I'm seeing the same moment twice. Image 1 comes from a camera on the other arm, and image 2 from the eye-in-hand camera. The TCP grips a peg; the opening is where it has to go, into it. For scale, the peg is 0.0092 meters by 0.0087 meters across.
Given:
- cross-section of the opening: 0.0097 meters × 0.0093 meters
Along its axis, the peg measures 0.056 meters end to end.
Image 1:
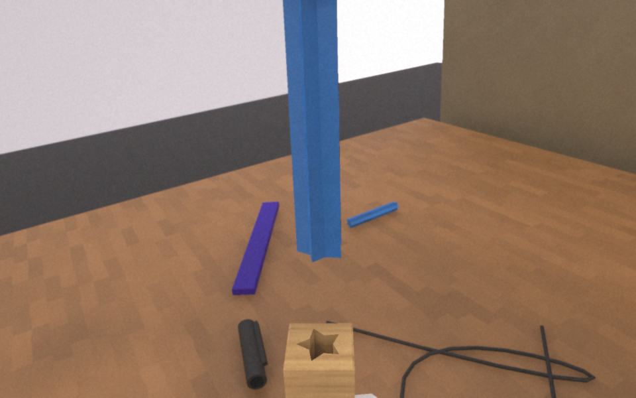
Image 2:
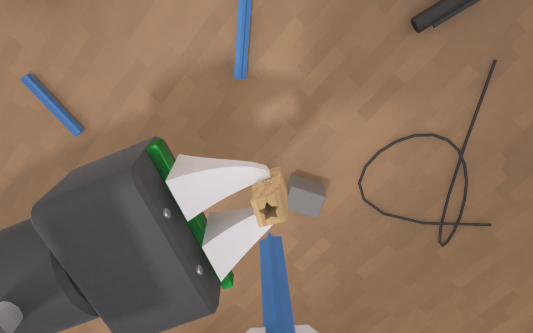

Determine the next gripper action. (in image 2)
Swing the peg's back end 4 deg left, pivoting on its tip. Move the peg 1 mm left and 1 mm toward the camera. Then guide it straight in.
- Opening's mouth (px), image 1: (319, 344)
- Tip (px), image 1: (321, 251)
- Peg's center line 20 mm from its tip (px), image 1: (317, 152)
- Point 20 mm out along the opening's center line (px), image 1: (316, 265)
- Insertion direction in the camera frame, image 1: [0.04, 0.90, 0.43]
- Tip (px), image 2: (271, 241)
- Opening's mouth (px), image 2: (269, 211)
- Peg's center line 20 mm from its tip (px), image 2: (274, 272)
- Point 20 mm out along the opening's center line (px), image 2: (268, 236)
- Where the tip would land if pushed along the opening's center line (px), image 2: (272, 212)
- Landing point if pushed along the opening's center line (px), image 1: (324, 340)
